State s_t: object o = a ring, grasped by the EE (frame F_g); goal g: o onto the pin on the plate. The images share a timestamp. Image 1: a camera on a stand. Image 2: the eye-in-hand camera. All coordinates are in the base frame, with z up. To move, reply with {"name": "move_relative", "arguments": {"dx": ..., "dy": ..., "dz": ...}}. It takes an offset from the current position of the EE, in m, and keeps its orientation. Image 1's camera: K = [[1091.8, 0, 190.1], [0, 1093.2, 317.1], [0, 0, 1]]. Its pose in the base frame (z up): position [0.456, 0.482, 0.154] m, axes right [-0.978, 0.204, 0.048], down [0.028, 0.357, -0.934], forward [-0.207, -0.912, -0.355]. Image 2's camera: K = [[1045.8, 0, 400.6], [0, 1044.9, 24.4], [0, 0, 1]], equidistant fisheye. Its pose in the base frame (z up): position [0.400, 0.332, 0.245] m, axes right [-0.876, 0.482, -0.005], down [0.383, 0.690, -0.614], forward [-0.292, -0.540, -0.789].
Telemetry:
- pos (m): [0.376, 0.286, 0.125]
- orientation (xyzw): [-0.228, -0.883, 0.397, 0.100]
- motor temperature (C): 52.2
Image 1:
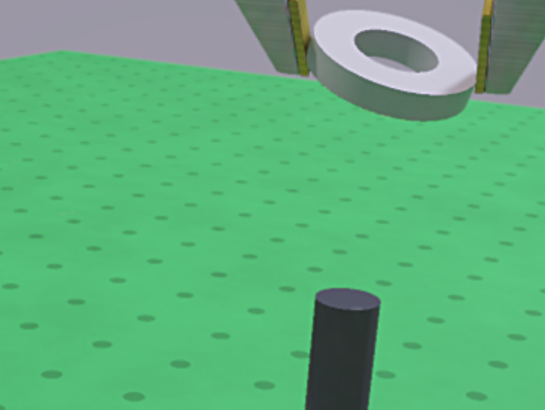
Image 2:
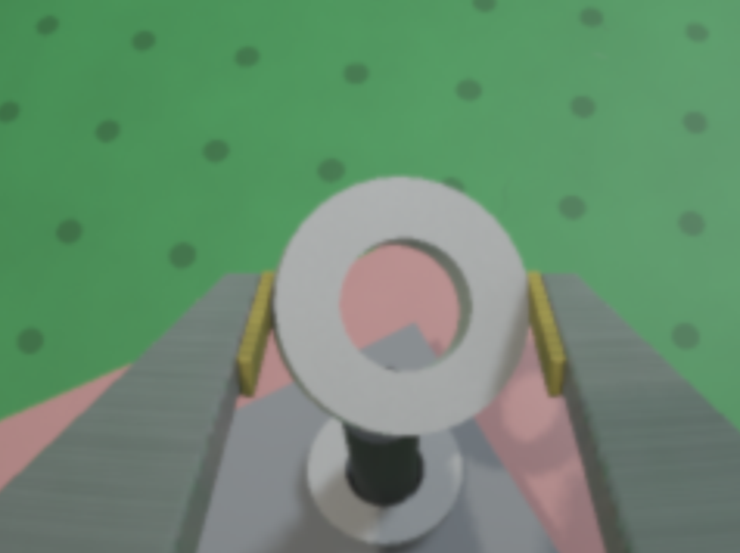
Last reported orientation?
[-0.228, -0.883, 0.397, 0.100]
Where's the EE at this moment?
[0.376, 0.286, 0.125]
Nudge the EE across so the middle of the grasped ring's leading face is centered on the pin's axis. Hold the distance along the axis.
{"name": "move_relative", "arguments": {"dx": 0.002, "dy": -0.003, "dz": 0.000}}
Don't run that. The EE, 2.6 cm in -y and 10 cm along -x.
{"name": "move_relative", "arguments": {"dx": -0.100, "dy": -0.026, "dz": 0.000}}
